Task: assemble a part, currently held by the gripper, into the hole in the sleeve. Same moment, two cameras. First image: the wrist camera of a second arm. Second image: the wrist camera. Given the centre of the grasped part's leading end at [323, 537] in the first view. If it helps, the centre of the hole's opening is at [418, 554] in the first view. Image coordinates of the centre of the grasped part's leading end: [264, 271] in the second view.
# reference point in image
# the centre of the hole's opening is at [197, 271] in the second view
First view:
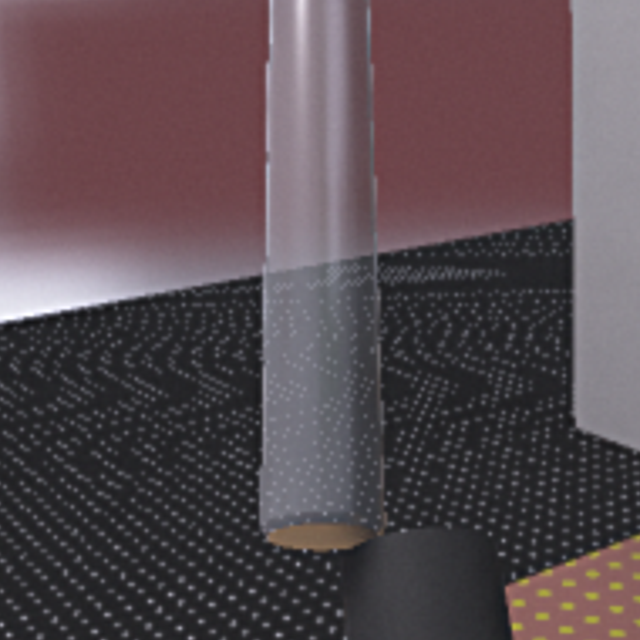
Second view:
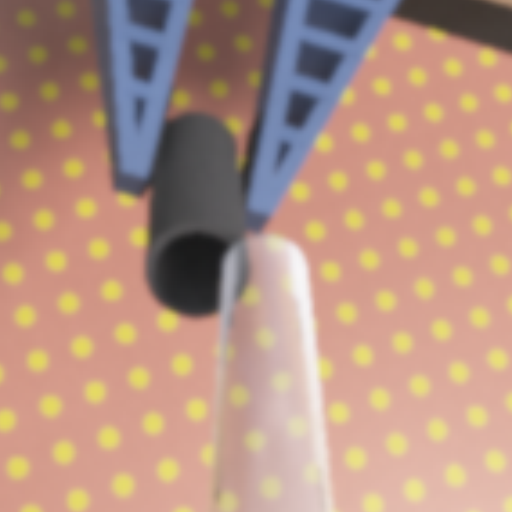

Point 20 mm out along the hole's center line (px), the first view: [395, 378]
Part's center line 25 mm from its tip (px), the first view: [321, 308]
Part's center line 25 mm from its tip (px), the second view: [266, 339]
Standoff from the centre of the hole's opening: 1.6 mm
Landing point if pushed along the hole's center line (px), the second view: [263, 266]
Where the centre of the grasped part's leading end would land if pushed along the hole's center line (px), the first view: [324, 552]

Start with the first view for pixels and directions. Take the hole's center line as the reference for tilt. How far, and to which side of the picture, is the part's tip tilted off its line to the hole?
4.9° to the left

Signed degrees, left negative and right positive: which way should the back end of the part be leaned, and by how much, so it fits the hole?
-4.9°

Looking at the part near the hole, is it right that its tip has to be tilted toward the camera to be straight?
Yes

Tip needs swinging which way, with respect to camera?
Toward the camera.

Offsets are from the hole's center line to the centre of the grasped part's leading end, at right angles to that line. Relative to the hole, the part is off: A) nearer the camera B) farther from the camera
A

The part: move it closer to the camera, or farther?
Farther

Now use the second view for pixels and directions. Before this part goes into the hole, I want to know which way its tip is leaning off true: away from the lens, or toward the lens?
Away from the lens

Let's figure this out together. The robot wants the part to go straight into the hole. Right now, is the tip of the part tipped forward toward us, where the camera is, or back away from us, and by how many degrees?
Back away from us, 6.7 degrees.

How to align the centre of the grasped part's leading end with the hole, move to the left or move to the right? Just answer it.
Left

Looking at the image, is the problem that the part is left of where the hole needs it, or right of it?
It's right of it.
